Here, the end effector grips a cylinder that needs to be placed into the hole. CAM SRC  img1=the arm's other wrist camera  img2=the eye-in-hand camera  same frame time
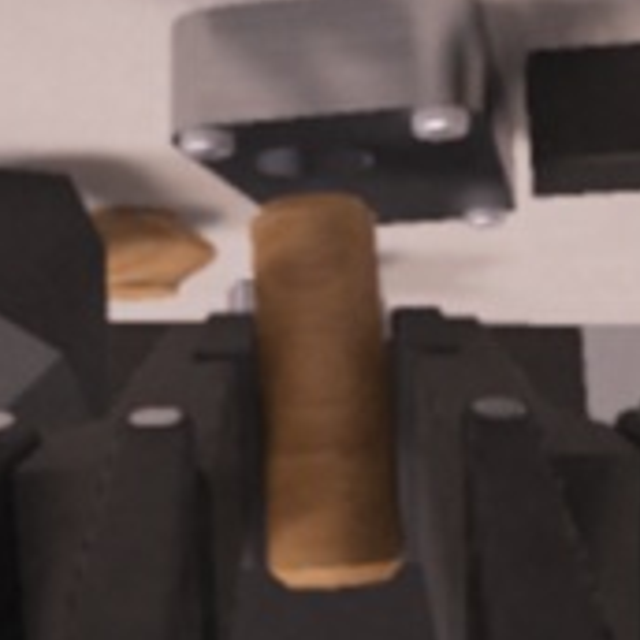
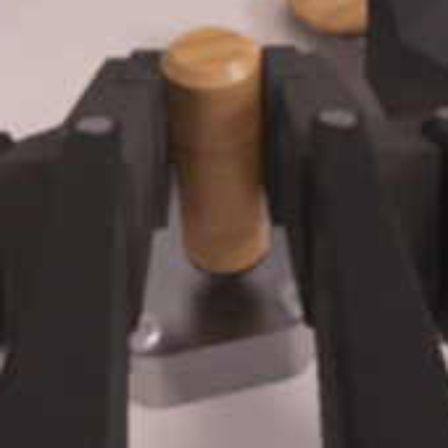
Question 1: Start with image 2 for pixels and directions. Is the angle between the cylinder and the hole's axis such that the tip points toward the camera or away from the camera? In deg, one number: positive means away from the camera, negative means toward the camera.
+1
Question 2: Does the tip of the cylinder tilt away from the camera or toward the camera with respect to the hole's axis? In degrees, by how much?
Away, 1 degree
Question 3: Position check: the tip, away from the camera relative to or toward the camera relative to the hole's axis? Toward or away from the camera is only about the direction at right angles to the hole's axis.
Toward
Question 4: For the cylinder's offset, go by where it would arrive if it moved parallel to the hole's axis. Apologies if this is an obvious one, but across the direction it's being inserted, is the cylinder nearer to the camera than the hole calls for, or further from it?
nearer
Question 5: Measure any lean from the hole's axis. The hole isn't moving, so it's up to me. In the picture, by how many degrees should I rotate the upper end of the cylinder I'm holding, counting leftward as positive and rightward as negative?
-3°
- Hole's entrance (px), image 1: [311, 162]
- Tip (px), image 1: [311, 205]
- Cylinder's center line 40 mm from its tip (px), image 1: [334, 525]
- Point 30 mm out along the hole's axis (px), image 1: [317, 384]
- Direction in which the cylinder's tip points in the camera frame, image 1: [-0.07, -0.97, 0.22]
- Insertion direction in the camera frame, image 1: [-0.03, -0.98, 0.21]
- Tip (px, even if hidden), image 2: [225, 244]
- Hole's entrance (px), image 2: [224, 244]
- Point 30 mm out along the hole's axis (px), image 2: [222, 129]
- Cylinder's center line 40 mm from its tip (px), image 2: [211, 78]
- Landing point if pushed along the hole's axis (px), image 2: [226, 272]
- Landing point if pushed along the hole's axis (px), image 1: [309, 149]
